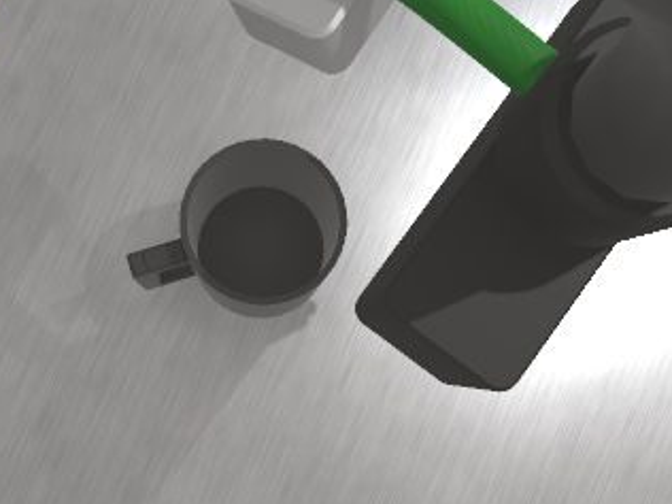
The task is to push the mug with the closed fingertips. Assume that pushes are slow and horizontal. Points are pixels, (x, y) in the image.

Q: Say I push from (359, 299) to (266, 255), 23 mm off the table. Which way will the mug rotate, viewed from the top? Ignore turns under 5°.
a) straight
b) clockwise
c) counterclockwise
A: a
